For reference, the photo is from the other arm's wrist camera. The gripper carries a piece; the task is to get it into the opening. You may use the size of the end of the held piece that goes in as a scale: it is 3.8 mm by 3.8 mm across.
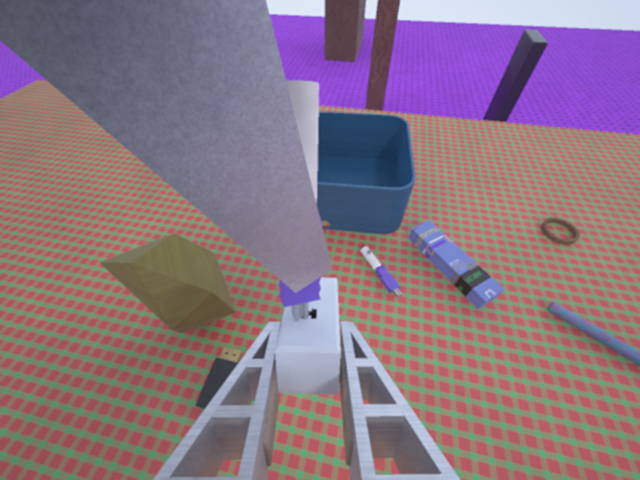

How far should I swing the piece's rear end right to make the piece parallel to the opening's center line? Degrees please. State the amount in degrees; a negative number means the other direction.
-1
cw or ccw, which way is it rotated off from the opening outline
ccw
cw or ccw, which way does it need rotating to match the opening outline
cw
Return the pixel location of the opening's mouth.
(309, 313)
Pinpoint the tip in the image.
(299, 316)
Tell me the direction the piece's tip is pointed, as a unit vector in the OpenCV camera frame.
[-0.02, 0.92, 0.40]
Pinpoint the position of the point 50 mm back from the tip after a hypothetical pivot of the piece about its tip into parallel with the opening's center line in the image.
(295, 120)
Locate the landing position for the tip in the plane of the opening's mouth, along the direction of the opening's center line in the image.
(299, 316)
